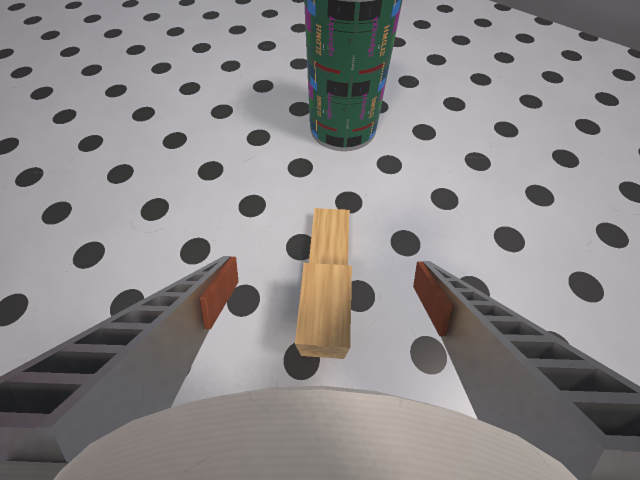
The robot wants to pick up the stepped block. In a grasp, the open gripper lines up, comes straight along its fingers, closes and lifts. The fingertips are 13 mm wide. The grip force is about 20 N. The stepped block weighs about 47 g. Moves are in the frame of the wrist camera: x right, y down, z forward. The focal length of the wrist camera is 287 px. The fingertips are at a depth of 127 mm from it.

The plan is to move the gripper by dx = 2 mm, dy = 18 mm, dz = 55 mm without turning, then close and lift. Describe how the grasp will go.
It's held firmly, and lifts cleanly.

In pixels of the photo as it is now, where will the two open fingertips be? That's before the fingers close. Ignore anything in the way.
[265, 288] and [388, 291]

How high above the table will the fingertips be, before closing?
23 mm

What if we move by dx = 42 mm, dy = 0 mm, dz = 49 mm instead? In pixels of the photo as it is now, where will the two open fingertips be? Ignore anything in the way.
[329, 261] and [457, 264]

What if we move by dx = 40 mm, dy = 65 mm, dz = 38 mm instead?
[325, 375] and [462, 379]

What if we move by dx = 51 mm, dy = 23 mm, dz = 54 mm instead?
[343, 296] and [467, 299]

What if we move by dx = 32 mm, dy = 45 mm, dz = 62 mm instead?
[313, 328] and [432, 331]

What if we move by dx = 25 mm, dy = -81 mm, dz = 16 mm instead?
[297, 104] and [455, 106]

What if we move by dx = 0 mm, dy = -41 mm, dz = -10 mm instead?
[230, 172] and [422, 176]

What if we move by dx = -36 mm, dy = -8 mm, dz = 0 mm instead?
[155, 251] and [331, 255]

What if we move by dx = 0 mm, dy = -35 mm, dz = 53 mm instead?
[262, 205] and [386, 208]
